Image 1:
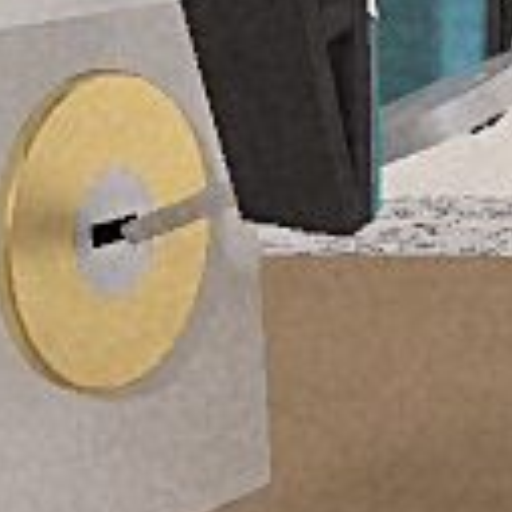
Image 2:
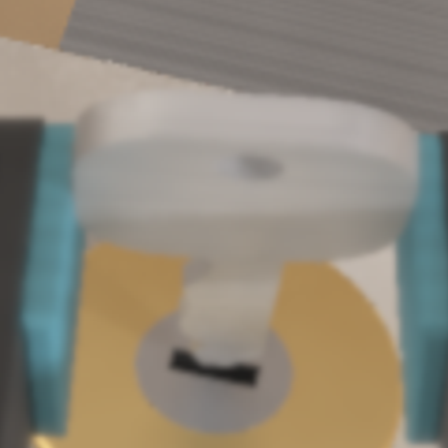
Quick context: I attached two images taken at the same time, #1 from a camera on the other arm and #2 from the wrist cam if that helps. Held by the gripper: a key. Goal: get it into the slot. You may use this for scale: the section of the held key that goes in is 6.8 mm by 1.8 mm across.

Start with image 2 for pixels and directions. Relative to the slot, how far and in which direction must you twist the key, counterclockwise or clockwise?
Twist it 11° clockwise.
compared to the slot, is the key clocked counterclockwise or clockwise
counterclockwise
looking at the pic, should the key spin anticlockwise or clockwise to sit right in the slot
clockwise
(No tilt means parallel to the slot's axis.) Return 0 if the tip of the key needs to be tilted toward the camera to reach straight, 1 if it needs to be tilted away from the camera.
0
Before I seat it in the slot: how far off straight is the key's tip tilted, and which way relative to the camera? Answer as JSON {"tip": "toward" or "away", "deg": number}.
{"tip": "away", "deg": 20}
